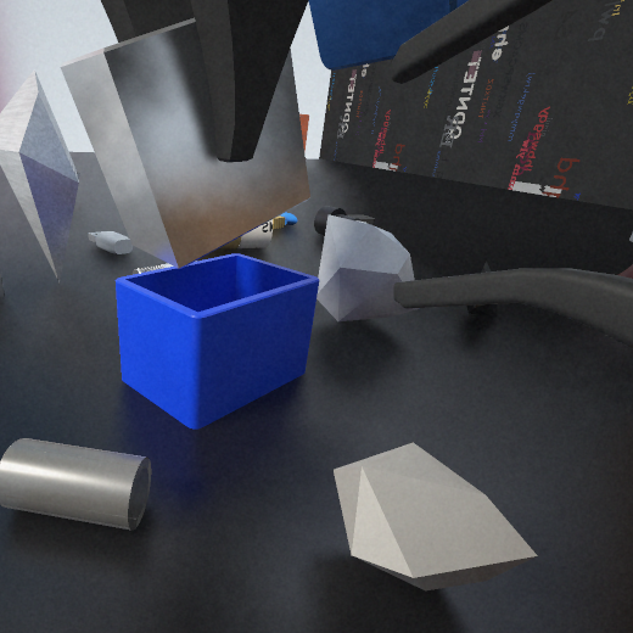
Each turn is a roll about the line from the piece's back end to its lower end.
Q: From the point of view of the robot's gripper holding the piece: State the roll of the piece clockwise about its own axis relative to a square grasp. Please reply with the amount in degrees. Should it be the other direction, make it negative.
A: -1
